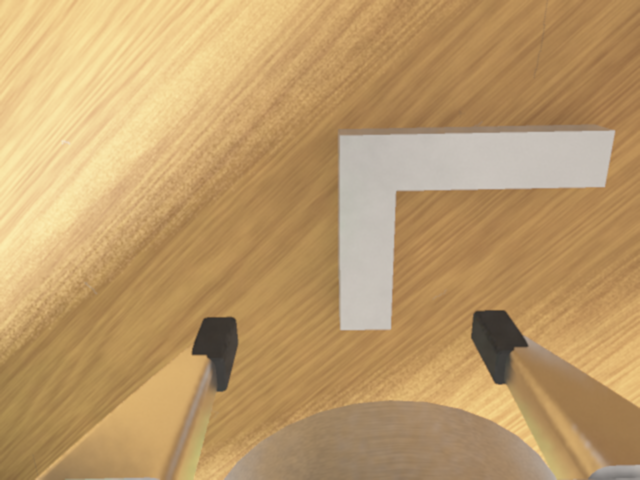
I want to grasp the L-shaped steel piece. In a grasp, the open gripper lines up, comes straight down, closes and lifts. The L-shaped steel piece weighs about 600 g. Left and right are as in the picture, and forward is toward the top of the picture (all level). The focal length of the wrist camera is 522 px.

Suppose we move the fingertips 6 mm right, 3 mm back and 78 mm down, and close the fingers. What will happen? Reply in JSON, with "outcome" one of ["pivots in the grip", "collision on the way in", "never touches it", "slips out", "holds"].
{"outcome": "never touches it"}
